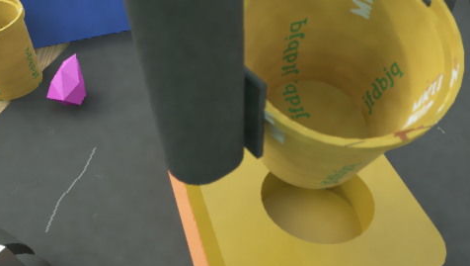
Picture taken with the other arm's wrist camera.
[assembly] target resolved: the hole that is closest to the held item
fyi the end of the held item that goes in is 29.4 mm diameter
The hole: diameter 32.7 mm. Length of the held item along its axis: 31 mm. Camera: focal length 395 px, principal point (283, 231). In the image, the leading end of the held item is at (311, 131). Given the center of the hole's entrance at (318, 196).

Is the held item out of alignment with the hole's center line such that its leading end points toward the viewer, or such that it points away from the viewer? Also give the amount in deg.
20 degrees away
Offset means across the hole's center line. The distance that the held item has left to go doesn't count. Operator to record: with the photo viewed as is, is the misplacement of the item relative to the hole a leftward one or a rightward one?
Leftward
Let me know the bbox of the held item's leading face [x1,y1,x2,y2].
[250, 79, 370, 188]
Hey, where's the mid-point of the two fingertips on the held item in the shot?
(320, 95)
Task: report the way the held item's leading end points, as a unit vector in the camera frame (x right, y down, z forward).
[-0.13, 0.28, 0.95]
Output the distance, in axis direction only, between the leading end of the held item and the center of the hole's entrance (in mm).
21.1
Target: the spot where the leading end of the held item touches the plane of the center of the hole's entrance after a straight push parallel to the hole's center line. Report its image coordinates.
(297, 191)
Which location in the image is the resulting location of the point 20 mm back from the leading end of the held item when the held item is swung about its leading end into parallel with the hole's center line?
(330, 51)
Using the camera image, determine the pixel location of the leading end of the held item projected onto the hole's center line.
(336, 137)
